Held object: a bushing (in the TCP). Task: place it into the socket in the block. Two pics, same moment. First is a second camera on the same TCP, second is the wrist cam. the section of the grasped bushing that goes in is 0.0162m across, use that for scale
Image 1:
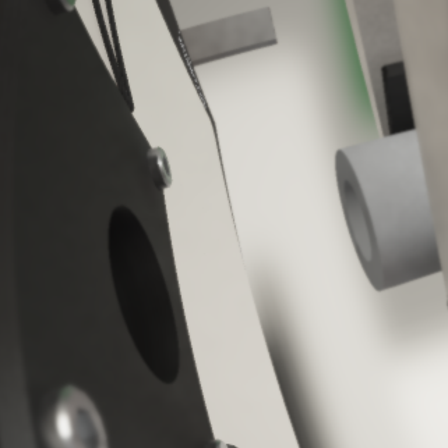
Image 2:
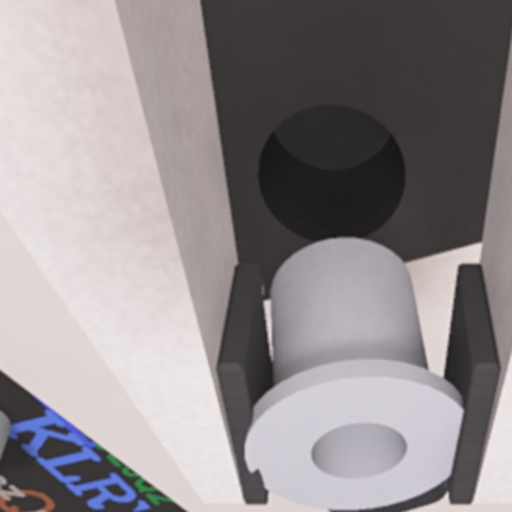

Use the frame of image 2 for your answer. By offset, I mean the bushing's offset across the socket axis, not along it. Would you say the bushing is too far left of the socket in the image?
No
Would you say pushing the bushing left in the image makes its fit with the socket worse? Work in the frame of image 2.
No
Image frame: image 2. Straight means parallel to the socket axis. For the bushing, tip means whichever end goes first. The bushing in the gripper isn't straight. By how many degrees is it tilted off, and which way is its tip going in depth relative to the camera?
3°, tip toward the camera
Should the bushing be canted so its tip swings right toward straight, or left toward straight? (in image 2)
Right
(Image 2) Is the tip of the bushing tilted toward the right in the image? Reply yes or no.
no
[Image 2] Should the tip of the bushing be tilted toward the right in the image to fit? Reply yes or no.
yes
